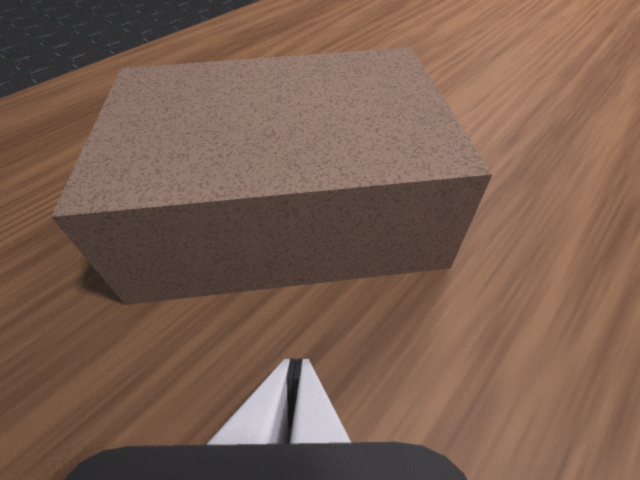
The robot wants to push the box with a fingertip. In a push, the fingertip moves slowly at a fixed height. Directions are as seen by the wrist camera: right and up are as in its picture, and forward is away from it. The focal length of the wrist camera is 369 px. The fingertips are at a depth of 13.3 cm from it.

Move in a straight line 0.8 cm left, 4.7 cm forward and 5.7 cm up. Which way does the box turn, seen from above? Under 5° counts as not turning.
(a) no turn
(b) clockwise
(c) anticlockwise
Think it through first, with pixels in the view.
The push goes from [296, 381] to [287, 228].
In the view, it goes mostly up.
The center of mass is at [280, 165]. Projected to the push's height, it's at [283, 191].
The push's line passes through the center of mass.
Pushing up, through the center of mass, slides it with almost no turn.
Answer: a

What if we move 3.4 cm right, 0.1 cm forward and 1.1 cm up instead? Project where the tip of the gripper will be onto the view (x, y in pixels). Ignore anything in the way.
[391, 350]
